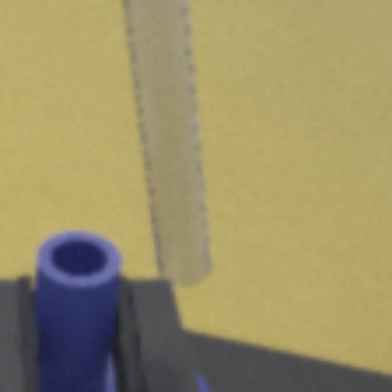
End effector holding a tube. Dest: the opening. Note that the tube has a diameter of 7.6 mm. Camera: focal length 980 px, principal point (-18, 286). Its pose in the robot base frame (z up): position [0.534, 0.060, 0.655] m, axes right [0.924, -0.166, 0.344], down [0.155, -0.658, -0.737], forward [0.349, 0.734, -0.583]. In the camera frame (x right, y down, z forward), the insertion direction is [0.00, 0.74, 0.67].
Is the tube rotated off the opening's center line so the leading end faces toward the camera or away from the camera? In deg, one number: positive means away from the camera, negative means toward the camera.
0

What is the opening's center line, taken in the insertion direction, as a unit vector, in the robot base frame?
[0.35, 0.00, -0.94]

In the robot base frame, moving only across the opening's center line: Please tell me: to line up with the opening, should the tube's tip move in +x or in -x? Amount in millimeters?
-x, 12.7 mm

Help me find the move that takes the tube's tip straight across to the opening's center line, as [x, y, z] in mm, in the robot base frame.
[-12.7, 7.5, -4.7]

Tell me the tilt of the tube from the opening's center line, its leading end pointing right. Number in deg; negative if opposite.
13

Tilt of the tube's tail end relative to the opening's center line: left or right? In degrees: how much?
Left, 13°

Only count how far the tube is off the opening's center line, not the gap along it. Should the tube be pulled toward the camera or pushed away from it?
pushed

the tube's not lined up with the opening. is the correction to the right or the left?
to the left

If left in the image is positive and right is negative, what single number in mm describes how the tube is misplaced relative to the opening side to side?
-15.3 mm

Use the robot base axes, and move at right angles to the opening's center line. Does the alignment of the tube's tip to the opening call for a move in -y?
No

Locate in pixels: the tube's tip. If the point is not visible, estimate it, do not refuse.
(184, 269)

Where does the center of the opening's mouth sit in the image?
(79, 257)

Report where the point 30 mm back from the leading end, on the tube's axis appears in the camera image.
(164, 84)

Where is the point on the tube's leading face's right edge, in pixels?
(211, 268)

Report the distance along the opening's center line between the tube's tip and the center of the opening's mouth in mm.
2.1 mm

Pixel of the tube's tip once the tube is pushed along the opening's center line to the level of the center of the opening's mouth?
(182, 280)

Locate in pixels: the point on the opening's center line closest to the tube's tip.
(79, 247)
